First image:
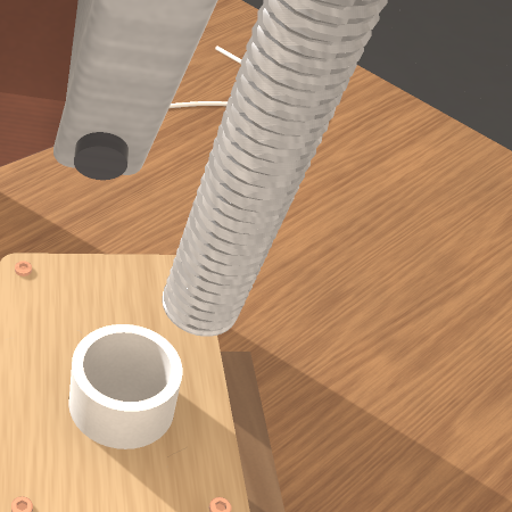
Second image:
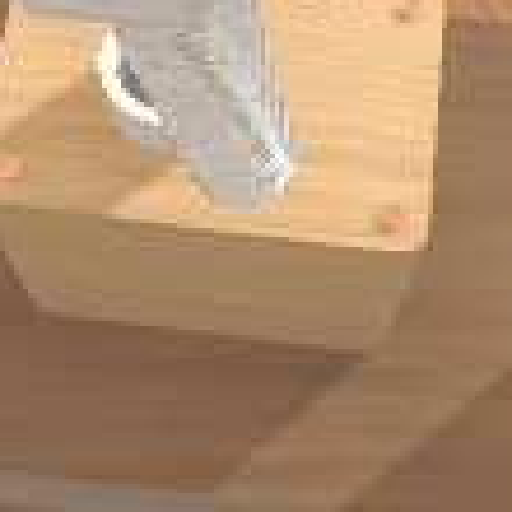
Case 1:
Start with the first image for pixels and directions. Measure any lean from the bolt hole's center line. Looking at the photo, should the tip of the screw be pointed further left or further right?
It should be pointed further right.

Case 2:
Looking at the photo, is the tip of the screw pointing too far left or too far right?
It's pointing too far left.

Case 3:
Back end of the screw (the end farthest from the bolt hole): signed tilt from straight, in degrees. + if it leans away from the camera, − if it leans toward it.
-5°

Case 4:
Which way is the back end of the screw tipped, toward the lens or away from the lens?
Toward the lens

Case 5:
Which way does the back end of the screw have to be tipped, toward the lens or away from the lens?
Away from the lens

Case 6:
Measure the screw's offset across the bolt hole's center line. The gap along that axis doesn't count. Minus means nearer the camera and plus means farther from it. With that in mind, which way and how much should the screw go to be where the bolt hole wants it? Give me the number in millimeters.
-17 mm

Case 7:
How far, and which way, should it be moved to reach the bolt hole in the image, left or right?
12 mm left
